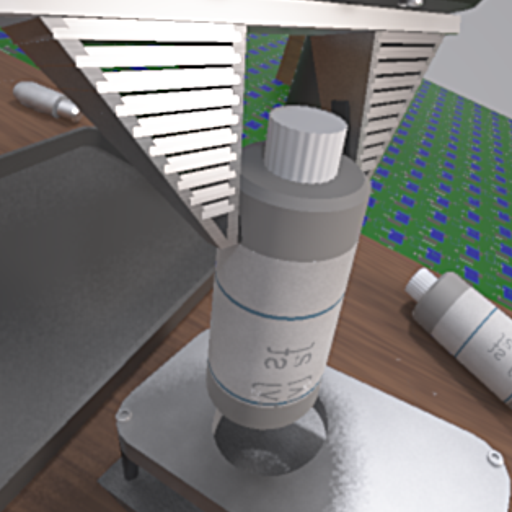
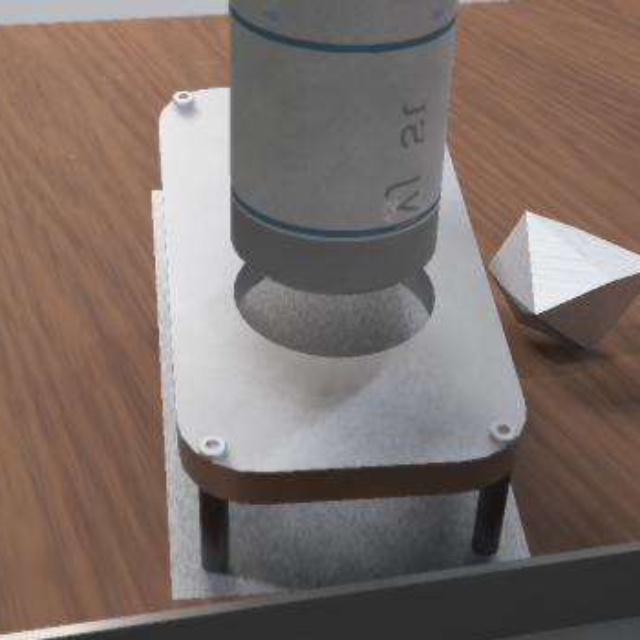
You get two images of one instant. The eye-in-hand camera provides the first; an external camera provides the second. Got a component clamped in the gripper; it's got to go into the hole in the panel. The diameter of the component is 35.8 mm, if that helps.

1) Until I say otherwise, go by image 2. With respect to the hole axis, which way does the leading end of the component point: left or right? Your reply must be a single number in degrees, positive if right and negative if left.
0.4
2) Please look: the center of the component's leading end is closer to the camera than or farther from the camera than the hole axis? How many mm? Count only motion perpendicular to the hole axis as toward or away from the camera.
Closer, 5 mm
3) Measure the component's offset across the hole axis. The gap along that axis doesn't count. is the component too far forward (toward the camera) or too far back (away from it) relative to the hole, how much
too far forward, 5 mm
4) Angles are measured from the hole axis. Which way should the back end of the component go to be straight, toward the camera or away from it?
Toward the camera, by 6.4°.
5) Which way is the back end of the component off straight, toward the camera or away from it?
Away from the camera, by 6.4°.
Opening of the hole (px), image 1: (271, 419)
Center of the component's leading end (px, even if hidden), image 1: (263, 380)
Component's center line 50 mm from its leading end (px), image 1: (285, 253)
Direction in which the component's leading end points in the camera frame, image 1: [-0.18, 0.87, 0.45]
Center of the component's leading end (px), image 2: (333, 247)
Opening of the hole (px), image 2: (334, 291)
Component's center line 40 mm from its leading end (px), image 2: (342, 27)
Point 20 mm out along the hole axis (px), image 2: (339, 201)
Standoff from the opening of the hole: 14 mm
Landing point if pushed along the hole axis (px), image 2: (330, 307)
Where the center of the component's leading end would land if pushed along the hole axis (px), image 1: (261, 410)
